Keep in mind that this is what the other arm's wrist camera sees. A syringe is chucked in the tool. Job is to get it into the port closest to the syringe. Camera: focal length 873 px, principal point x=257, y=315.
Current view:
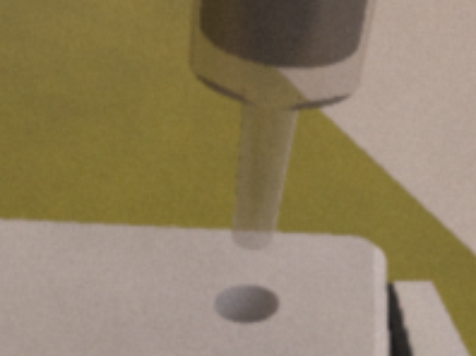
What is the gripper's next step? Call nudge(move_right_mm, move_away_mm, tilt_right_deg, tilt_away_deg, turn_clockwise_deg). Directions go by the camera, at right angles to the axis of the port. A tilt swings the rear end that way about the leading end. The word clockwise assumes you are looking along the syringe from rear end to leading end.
nudge(-0.8, -1.7, -6, 6, 0)
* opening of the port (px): x=246, y=303
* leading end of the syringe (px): x=252, y=237
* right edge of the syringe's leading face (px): x=272, y=239
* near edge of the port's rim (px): x=246, y=323
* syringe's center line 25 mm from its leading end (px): x=281, y=20
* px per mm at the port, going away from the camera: 5.1
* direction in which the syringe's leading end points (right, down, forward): [-0.11, 0.73, 0.67]
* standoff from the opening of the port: 8 mm
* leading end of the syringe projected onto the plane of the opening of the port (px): x=253, y=294
